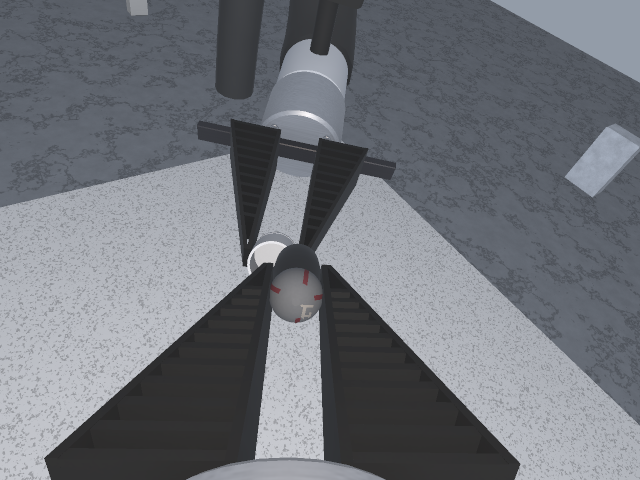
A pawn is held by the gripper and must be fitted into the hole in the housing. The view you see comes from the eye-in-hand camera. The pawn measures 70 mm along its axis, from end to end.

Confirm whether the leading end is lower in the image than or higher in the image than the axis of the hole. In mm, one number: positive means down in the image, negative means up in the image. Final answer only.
-0.3
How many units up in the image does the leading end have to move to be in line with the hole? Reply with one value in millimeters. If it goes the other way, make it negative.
-0.3
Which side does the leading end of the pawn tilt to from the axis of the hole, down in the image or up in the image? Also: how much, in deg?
Down, 5°
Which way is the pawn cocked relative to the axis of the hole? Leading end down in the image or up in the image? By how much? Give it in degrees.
Down, 5°
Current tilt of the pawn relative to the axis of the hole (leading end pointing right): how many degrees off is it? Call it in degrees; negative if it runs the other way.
0
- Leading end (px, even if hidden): (297, 264)
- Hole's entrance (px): (271, 265)
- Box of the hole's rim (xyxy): [249, 243, 293, 286]
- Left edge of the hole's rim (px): (249, 265)
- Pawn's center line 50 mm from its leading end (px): (296, 288)
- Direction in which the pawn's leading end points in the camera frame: [-0.05, -0.11, 0.99]
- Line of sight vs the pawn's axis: 10°
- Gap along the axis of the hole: 1.1 mm
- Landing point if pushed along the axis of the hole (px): (297, 264)
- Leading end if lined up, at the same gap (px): (271, 265)
